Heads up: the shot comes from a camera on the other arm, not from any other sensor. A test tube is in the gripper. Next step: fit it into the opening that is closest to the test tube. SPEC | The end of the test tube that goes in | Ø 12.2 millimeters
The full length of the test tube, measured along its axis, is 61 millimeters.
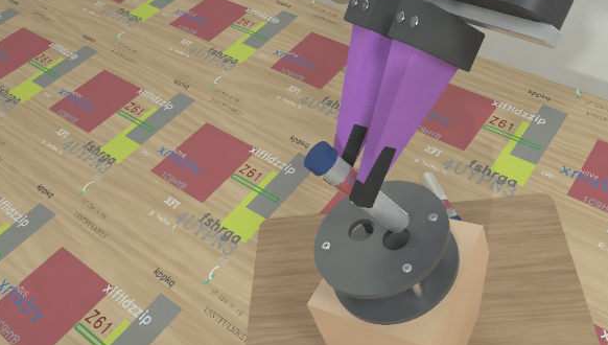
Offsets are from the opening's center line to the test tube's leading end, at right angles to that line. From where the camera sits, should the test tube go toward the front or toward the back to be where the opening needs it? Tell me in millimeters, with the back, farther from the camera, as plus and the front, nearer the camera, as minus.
-2.4 mm
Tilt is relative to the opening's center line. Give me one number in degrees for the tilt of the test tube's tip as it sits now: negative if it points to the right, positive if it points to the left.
-21°
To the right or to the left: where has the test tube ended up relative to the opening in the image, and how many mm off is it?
To the right, 5.3 mm
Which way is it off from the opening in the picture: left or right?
Right
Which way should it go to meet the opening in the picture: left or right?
Left
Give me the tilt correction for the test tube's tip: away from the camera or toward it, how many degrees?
Away from the camera, 8°
